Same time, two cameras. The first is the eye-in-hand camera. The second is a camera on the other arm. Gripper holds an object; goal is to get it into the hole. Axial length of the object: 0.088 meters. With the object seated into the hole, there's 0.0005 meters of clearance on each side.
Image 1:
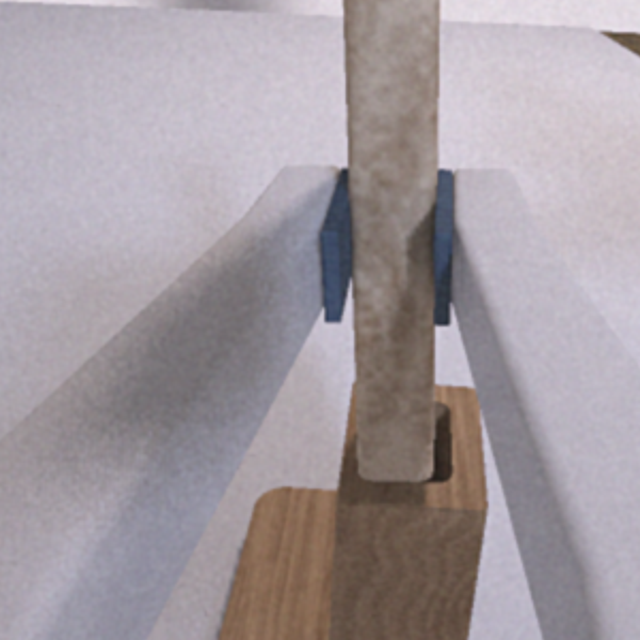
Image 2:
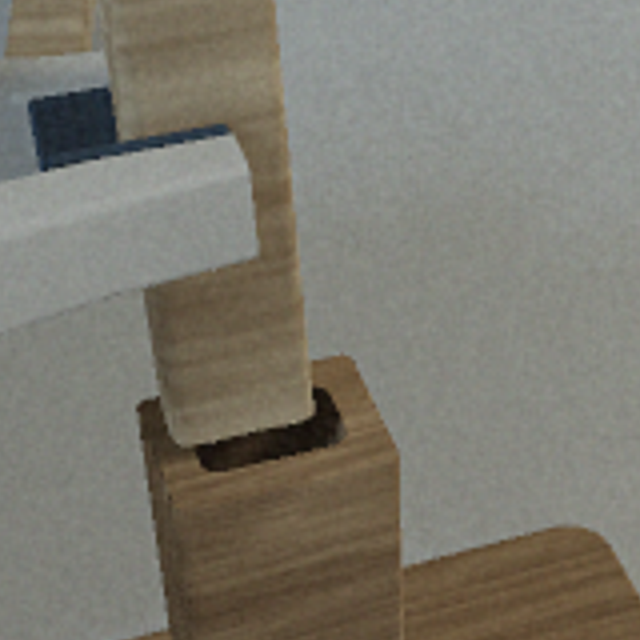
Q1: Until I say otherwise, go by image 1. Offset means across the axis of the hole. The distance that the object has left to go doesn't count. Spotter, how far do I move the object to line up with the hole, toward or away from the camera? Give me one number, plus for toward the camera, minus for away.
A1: -3 mm
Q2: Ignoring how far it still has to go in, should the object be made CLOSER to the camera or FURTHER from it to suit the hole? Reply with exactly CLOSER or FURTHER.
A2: FURTHER
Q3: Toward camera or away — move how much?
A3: 3 mm away from the camera.
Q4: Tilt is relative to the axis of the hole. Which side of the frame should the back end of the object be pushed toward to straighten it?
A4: Right
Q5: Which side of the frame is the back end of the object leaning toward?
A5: Left
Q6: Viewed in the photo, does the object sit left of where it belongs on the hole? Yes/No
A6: Yes
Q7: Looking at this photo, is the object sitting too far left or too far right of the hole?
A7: It's sitting too far left.
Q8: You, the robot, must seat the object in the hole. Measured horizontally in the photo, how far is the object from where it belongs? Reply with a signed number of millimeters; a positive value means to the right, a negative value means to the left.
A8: -3 mm
